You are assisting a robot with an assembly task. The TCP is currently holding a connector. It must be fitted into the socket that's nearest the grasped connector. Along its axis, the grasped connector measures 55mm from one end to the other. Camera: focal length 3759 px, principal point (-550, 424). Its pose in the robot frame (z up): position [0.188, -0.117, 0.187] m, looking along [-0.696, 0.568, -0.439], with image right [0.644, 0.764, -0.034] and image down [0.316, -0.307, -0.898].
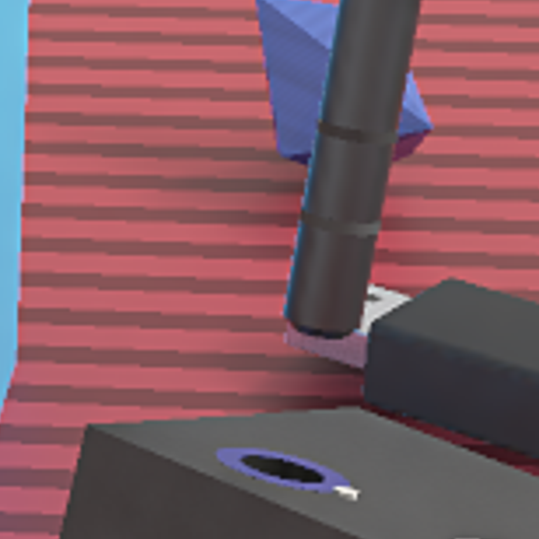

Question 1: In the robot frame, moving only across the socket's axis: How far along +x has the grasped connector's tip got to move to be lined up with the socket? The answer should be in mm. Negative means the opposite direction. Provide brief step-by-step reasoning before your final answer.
Move right ≈ -0.1 mm, along [0.83, 0.53, -0.16]
Move to the far side ≈ 0.3 mm, along [-0.55, 0.80, -0.24]
x: -0.1 × 0.83 + 0.3 × -0.55 = -0.2 mm
So: -0.2

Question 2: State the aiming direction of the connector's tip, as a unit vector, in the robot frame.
[0.03, -0.21, -0.98]

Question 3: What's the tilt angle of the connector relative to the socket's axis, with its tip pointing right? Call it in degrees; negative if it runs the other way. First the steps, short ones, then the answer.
Tip at (319, 331)
20 mm back along its center line: (363, 92)
If it were straight, that would be at (380, 93)
The difference has a component of 16.7 px left
At about 12.79 px/mm, that's 16.7 / 12.79 = 1.3 mm
Its rear end leans asin(1.3 / 20) = 4° that way, so its tip points right
So: 4

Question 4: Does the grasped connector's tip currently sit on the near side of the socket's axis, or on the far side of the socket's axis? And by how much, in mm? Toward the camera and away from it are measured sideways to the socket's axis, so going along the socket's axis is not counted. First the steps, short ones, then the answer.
Tip at (319, 331), socket at (282, 469)
Gap along the axis ≈ 12.0 mm
Pushed straight in, it lands at (284, 470)
Its miss has a component of 0.7 px to the near side
Scale that way ≈ 2.74 px/mm
Offset = 0.7 / 2.74 = 0.3 mm
So: 0.3 mm to the near side

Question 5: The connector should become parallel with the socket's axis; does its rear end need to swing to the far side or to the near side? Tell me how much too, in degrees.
3° to the far side

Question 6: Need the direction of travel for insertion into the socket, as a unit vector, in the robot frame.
[0.00, -0.28, -0.96]

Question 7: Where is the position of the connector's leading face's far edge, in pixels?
(321, 325)

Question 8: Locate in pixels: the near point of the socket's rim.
(280, 479)

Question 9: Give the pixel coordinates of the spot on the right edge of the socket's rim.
(325, 480)

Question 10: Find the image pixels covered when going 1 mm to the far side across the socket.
2.7
